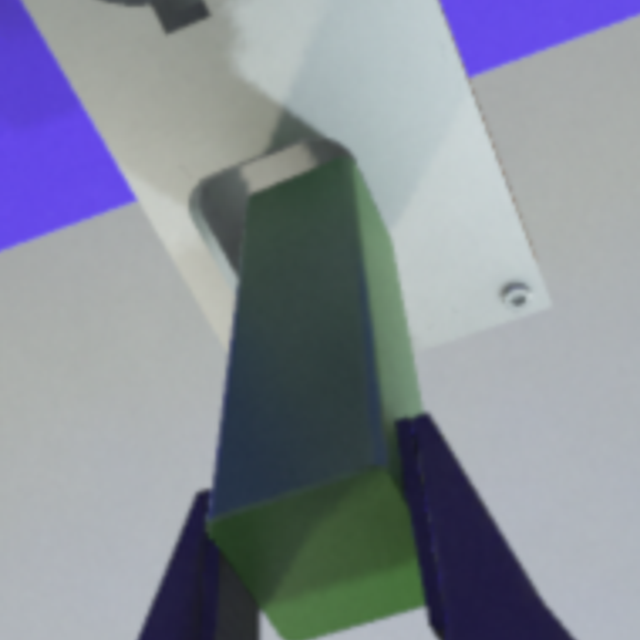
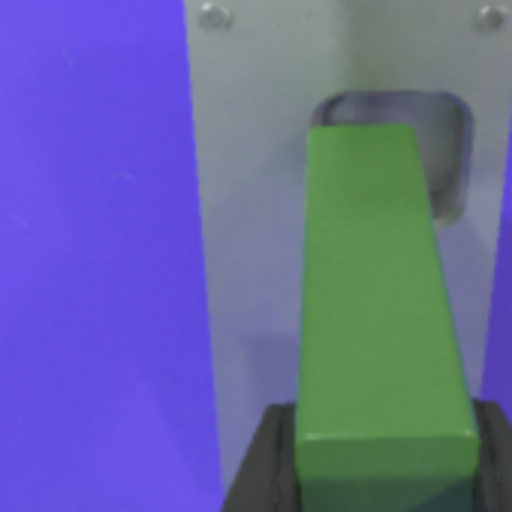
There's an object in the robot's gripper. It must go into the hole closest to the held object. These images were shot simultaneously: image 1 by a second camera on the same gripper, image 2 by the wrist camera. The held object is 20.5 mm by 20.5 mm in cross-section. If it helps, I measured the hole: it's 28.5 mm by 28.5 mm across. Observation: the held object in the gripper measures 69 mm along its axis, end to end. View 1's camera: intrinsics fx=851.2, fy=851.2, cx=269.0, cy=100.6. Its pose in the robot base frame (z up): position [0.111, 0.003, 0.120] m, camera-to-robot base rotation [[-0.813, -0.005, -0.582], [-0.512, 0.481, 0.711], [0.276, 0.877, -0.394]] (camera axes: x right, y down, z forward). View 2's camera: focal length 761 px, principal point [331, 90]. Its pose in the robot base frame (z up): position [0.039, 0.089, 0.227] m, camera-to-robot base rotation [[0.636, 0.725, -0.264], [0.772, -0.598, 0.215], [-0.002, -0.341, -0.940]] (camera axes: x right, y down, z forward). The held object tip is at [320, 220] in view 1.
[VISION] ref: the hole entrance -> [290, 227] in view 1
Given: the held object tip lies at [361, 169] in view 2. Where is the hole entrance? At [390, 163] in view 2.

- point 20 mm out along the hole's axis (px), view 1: [292, 295]
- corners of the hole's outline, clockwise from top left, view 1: [186, 192], [334, 135], [392, 261], [251, 311]
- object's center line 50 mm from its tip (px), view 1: [327, 425]
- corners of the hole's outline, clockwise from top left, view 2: [318, 98], [468, 99], [457, 224], [319, 223]
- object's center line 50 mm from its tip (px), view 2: [377, 366]
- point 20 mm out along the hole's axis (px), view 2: [398, 221]
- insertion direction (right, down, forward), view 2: [0.01, -0.41, 0.91]
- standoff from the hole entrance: 1.8 mm
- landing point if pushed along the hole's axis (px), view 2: [361, 165]
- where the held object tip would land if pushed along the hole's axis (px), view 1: [319, 215]

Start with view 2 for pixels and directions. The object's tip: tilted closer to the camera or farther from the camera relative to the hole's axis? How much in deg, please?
closer, 2°

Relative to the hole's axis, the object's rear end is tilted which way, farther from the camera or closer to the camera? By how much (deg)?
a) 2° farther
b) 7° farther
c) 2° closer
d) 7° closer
a

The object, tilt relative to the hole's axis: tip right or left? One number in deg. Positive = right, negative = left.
0
